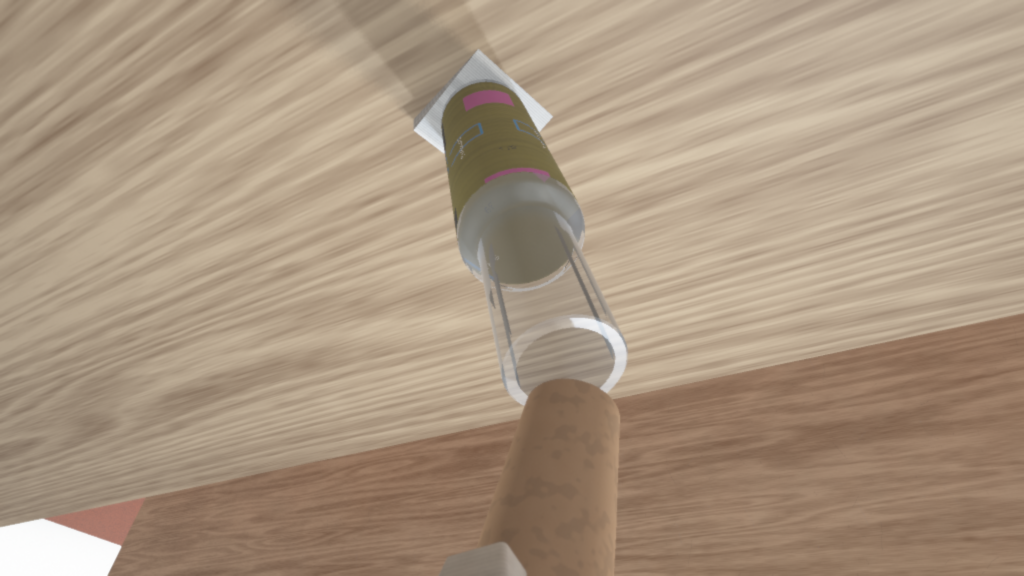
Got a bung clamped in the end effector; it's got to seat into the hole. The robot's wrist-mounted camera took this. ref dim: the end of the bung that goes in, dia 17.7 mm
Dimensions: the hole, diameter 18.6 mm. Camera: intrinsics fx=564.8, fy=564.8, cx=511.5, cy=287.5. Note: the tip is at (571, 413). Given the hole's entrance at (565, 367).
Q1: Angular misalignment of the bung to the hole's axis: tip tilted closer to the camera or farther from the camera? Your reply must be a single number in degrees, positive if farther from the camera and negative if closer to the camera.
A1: 6

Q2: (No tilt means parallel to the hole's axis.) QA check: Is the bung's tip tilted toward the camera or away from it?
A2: The tip is tilted 6° away from the camera.

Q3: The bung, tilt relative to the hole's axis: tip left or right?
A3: Right

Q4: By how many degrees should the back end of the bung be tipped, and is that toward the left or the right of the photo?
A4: 20°, toward the right.

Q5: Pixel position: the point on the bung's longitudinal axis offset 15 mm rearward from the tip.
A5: (557, 488)

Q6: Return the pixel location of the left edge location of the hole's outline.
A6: (517, 383)

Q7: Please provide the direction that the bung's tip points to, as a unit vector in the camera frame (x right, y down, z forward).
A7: [0.22, -0.55, 0.80]

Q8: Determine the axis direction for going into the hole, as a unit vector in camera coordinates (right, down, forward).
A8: [-0.15, -0.56, 0.81]

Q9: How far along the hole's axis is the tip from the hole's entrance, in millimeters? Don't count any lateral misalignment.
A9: 10 mm

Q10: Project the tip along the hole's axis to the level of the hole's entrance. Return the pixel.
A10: (558, 371)

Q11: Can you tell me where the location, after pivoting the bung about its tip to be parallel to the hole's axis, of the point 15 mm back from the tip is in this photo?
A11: (596, 490)
